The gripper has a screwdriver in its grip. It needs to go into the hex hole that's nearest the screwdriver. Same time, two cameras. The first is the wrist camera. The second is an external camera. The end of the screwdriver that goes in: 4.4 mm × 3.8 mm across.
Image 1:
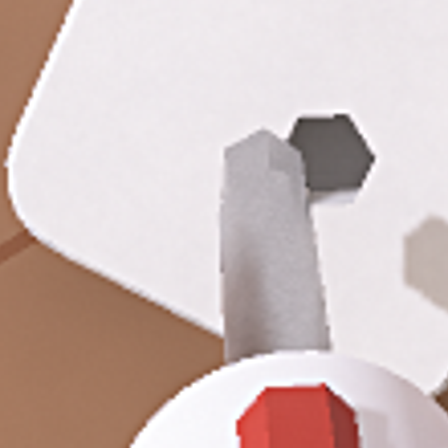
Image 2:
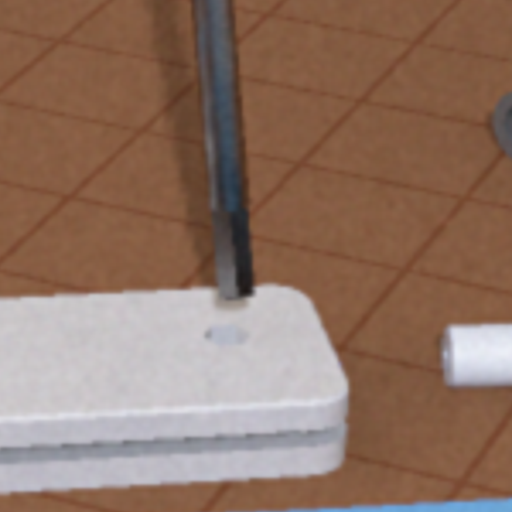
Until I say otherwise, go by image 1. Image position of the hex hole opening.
[325, 160]
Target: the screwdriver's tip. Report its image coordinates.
[260, 171]
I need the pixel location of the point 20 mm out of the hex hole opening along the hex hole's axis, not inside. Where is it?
[264, 257]
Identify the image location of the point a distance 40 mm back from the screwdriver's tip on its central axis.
[281, 384]
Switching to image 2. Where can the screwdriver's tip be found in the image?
[236, 294]
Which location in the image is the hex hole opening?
[227, 335]
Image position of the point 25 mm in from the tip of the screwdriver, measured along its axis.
[217, 66]
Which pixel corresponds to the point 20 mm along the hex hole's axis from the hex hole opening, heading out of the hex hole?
[234, 165]
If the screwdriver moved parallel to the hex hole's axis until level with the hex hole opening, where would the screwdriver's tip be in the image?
[234, 346]
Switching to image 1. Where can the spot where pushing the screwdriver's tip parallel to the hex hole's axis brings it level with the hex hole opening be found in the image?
[279, 144]
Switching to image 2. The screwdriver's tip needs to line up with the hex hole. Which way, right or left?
Left
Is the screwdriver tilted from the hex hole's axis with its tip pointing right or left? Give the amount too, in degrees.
Right, 7°
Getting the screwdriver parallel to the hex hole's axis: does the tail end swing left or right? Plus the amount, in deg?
Right, 7°
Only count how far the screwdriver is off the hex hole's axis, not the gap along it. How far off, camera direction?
2 mm too close to the camera.
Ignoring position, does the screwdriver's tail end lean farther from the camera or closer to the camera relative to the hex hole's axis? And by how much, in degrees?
Farther, 8°
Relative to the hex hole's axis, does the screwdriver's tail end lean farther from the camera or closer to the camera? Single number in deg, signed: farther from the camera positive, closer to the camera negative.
8
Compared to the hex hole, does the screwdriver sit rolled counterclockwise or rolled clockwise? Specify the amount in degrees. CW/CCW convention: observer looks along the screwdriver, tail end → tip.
Counterclockwise, 22°
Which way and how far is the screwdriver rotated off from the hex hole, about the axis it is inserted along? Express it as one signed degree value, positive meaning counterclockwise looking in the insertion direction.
+22°
